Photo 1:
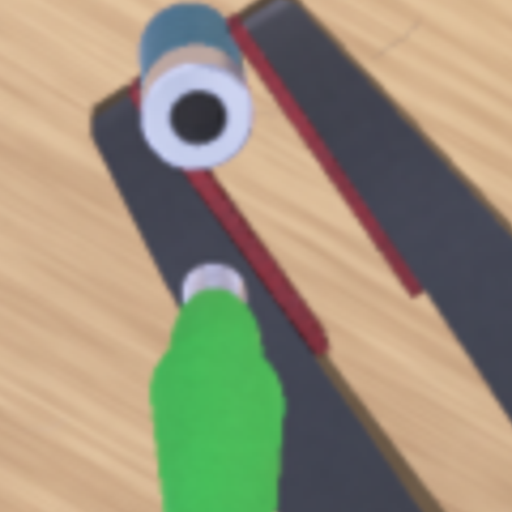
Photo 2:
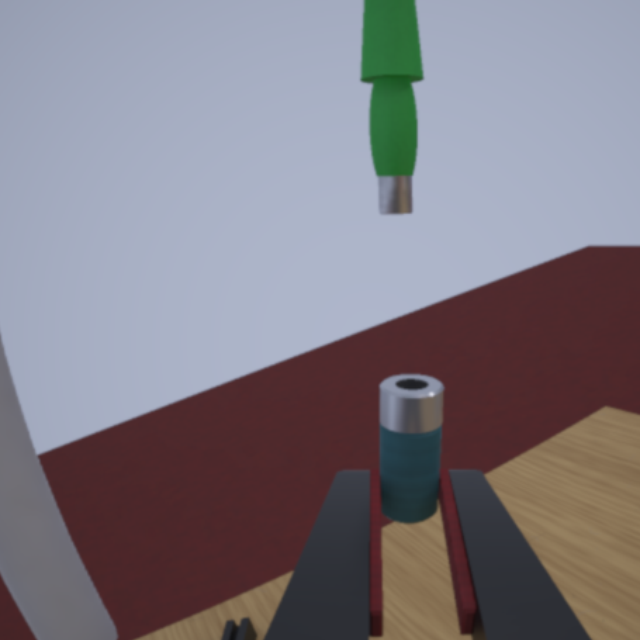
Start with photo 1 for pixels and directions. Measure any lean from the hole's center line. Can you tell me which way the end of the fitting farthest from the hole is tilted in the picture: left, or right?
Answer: Left

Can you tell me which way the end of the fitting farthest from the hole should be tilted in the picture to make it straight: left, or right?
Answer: Right

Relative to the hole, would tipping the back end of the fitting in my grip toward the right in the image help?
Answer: Yes

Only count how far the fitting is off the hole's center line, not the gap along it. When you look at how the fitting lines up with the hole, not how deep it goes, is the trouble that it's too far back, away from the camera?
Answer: Yes

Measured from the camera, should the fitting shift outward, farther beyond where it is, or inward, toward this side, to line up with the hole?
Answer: Inward
